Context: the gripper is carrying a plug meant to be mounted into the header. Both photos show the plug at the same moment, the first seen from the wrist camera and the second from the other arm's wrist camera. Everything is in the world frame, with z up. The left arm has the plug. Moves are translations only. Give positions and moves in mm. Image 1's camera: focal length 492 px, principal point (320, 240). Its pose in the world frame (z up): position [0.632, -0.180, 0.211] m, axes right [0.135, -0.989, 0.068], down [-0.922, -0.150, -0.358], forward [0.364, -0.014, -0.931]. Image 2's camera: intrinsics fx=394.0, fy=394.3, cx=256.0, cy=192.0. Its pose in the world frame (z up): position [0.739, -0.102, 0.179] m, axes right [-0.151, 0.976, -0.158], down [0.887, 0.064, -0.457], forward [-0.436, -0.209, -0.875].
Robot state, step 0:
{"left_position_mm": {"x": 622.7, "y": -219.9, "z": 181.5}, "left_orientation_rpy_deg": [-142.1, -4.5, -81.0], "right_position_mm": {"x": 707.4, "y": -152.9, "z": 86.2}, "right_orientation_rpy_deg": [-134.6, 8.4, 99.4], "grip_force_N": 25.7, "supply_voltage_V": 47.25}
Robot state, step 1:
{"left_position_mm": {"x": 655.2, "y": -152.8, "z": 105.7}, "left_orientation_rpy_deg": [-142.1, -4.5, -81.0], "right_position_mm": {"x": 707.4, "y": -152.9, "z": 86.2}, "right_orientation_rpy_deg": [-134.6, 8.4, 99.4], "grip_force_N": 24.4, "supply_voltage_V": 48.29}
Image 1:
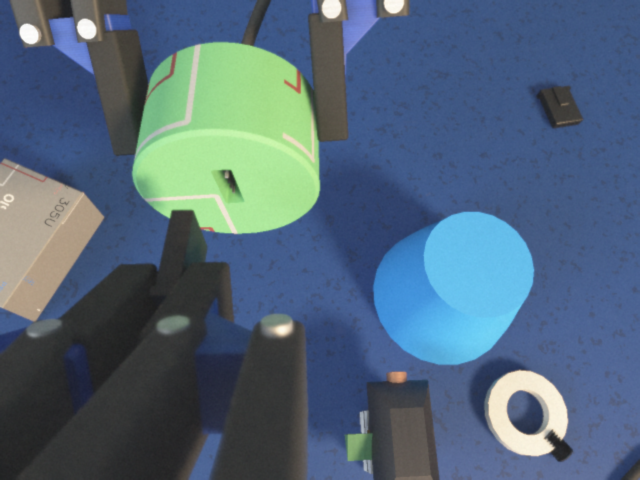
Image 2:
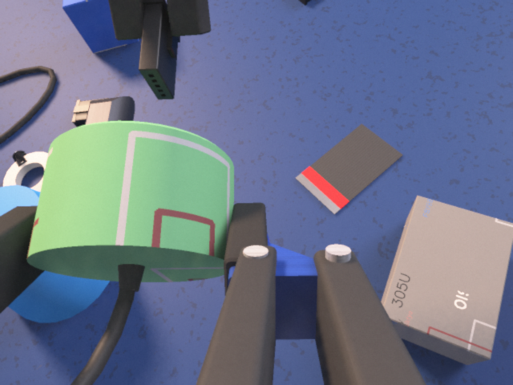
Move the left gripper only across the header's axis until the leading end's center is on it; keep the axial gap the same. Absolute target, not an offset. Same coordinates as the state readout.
{"x": 655.2, "y": -159.5, "z": 96.7}

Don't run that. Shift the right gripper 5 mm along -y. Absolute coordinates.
{"x": 707.4, "y": -157.9, "z": 86.2}
